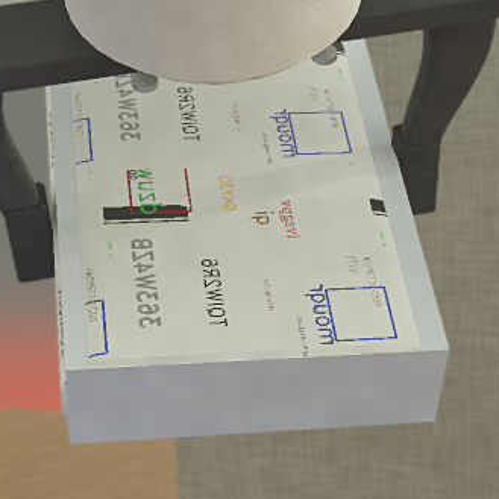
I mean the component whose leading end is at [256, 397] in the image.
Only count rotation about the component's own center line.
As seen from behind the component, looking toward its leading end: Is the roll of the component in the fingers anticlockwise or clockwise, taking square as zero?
anticlockwise
